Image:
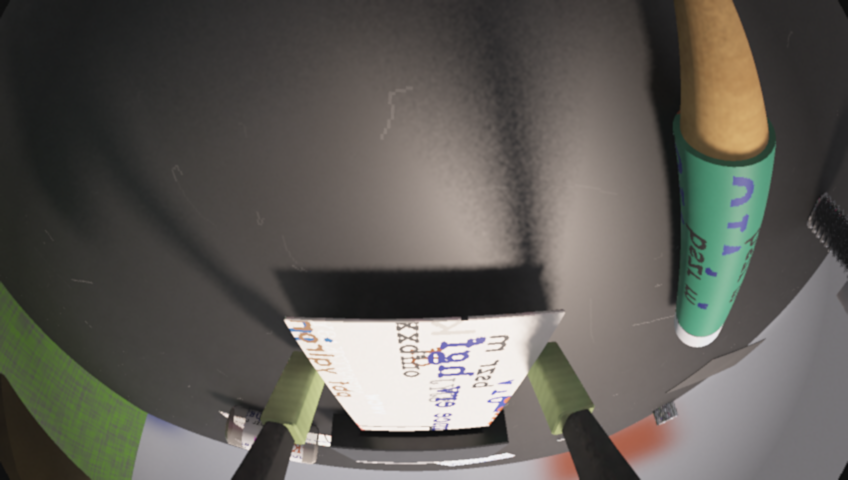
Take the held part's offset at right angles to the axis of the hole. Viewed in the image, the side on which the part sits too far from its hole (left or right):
Right

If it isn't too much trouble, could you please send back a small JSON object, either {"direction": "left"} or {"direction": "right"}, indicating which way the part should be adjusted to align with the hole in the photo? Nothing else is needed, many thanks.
{"direction": "left"}
